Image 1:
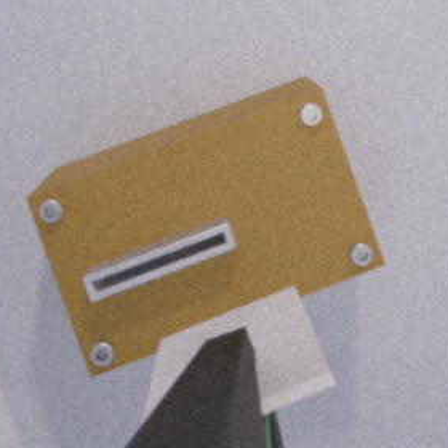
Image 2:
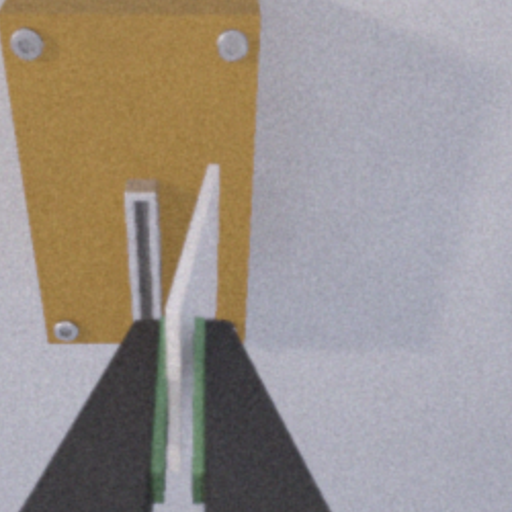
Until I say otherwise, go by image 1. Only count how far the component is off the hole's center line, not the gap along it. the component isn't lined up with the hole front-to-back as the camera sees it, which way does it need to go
forward, toward the camera
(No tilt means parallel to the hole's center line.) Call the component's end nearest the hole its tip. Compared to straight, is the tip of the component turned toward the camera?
No
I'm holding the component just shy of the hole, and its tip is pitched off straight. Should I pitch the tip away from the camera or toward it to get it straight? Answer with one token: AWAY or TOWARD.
TOWARD
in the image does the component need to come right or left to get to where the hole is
left
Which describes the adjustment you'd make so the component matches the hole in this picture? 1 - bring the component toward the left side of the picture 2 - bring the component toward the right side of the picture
1
